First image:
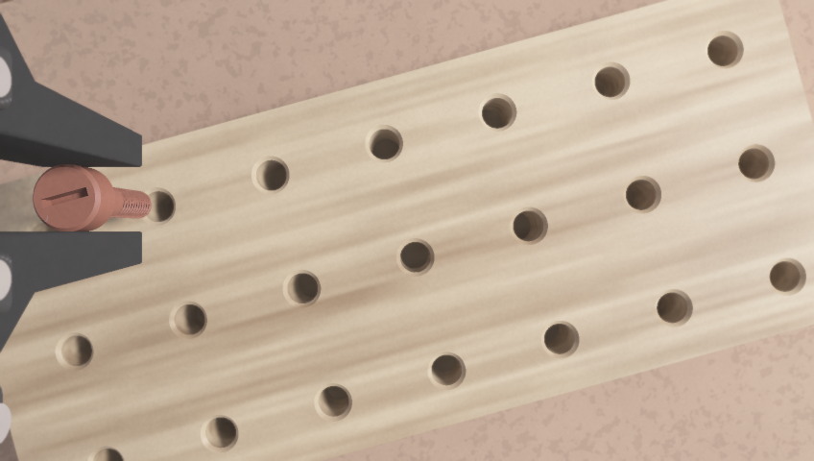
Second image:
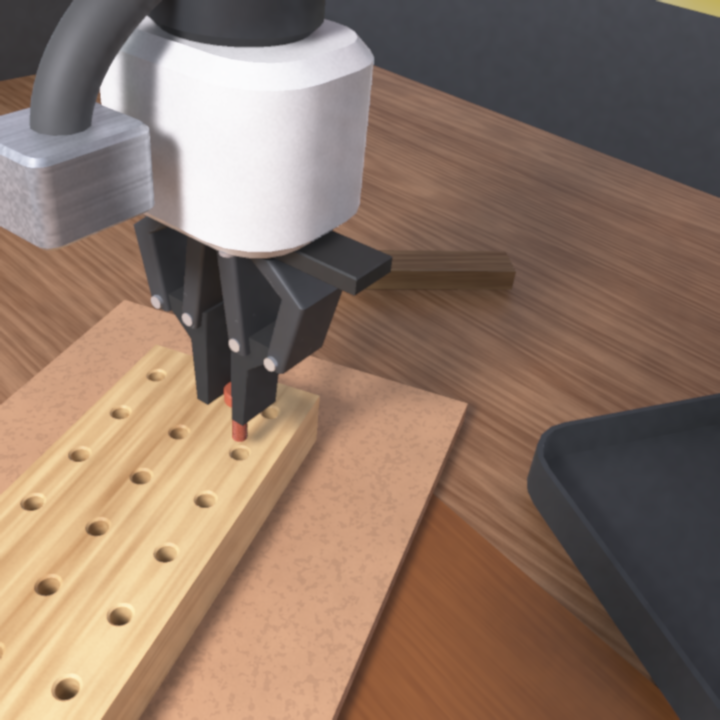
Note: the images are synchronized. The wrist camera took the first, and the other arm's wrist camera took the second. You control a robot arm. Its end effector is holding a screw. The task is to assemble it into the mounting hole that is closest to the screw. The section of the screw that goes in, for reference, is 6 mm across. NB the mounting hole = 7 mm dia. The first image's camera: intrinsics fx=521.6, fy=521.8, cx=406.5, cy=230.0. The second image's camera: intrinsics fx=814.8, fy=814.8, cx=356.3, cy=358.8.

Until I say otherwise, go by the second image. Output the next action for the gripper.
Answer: It's lined up and straight, so push it straight in.
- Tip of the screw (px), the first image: [138, 204]
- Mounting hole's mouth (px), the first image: [156, 206]
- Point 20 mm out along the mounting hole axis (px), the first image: [106, 201]
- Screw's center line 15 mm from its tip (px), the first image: [96, 200]
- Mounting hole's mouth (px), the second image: [240, 452]
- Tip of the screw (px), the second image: [239, 437]
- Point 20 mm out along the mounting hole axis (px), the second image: [239, 413]
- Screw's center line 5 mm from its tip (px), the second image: [239, 427]
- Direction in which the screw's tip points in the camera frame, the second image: [-0.08, 0.79, 0.60]
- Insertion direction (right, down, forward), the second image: [-0.09, 0.79, 0.60]
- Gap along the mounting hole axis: 8.2 mm
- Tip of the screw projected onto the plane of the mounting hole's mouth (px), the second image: [239, 452]
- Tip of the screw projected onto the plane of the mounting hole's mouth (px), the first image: [156, 206]
